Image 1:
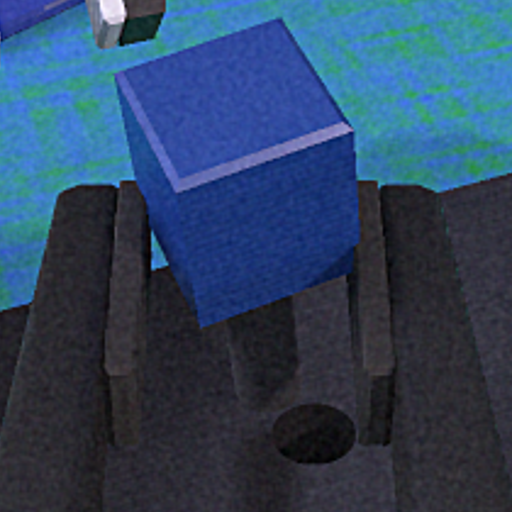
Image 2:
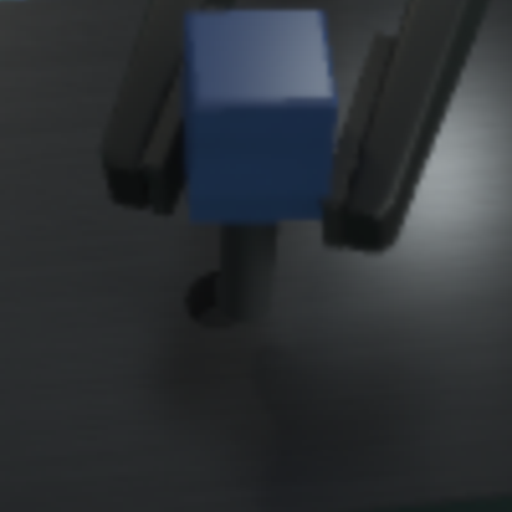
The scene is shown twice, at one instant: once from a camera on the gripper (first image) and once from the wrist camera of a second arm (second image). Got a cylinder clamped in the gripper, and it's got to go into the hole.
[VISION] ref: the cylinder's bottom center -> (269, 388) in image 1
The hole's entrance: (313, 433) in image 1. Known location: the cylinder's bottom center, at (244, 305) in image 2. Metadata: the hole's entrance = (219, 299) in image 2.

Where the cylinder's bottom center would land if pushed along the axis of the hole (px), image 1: (269, 417)
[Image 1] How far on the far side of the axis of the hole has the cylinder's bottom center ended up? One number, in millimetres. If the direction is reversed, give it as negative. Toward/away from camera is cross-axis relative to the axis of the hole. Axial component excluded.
1.8
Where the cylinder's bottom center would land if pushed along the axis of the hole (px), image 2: (246, 323)
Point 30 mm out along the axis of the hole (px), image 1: (312, 107)
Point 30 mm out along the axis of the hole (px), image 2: (190, 97)
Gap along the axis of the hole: 3.1 mm
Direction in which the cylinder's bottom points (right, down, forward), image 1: [0.09, 0.63, 0.77]
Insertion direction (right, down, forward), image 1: [0.03, 0.75, 0.66]
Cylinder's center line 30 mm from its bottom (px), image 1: (231, 102)
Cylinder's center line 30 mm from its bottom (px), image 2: (259, 59)
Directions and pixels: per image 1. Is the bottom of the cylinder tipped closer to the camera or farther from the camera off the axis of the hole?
Farther
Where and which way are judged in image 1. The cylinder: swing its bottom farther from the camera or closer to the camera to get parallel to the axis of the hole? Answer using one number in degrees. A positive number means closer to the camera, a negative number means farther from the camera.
9
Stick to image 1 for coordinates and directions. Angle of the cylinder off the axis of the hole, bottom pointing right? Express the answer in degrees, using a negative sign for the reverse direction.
3
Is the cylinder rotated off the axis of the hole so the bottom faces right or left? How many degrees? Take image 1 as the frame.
Right, 3°
